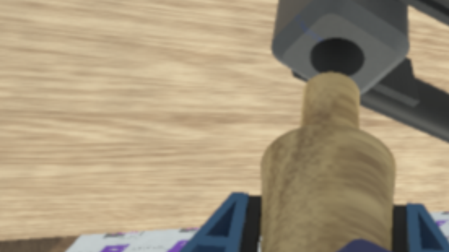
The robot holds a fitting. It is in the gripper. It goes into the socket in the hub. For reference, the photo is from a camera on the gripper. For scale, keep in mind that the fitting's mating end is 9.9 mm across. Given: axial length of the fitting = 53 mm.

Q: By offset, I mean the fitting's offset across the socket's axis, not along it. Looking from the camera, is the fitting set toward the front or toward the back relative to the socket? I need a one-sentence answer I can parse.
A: It is set toward the front.

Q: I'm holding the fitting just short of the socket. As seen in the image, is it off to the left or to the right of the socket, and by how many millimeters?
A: To the left, 0.7 mm

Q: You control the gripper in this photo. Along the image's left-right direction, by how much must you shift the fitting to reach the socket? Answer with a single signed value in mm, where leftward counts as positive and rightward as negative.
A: -0.7 mm

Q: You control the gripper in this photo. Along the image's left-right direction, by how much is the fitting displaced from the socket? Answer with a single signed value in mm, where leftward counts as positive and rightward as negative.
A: +0.7 mm
